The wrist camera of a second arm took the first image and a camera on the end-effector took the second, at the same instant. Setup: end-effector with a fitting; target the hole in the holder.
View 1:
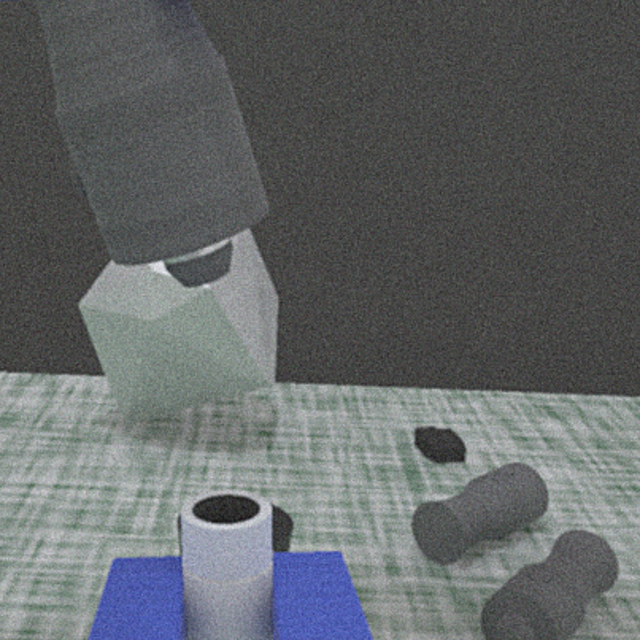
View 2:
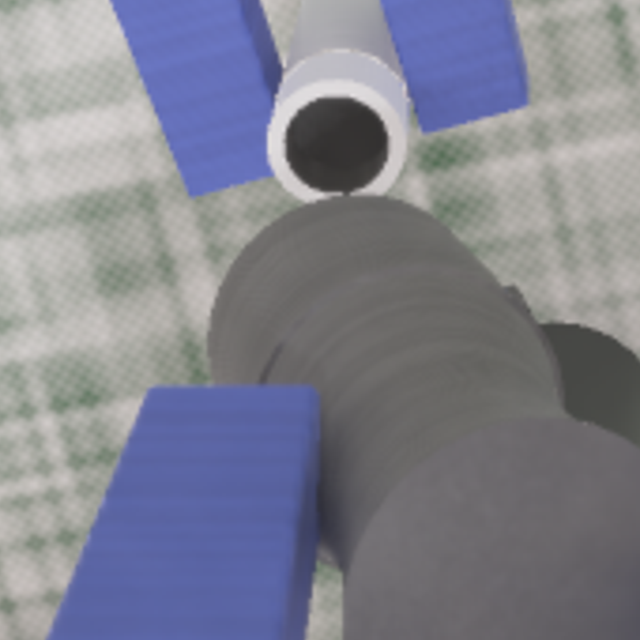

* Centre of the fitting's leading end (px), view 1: (206, 277)
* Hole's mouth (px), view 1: (226, 509)
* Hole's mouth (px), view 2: (336, 145)
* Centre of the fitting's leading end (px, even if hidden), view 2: (333, 308)
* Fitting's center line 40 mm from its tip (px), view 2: (490, 545)
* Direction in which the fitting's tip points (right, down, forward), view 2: [-0.29, -0.10, 0.95]
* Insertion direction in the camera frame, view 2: [-0.03, -0.25, 0.97]
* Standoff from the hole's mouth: 28 mm
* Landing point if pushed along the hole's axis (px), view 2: (358, 147)
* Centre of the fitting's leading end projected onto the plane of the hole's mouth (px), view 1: (212, 506)

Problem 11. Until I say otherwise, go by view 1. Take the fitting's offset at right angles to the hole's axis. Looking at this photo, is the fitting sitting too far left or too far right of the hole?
It's sitting too far left.

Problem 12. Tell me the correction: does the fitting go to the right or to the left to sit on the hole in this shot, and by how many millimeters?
To the right, 2 millimeters

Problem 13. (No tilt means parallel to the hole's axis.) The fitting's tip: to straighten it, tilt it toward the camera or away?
Toward, by 4°.

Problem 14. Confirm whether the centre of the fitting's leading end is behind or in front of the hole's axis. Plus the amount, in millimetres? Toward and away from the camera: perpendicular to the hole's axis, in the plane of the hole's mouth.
Behind, 1 mm

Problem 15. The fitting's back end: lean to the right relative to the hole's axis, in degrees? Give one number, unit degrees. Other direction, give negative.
-17

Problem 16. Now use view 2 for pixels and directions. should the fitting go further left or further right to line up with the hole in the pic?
further left

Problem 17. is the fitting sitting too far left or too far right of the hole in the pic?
too far right
